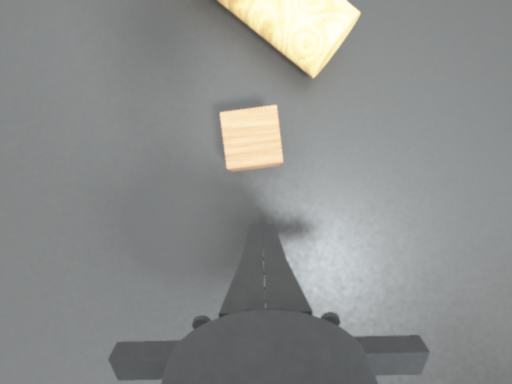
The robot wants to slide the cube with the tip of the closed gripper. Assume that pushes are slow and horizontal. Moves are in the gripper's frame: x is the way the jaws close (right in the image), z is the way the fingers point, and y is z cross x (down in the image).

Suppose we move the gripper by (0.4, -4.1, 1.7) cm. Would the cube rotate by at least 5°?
Yes

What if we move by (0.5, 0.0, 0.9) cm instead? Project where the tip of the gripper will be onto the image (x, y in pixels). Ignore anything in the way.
(270, 226)
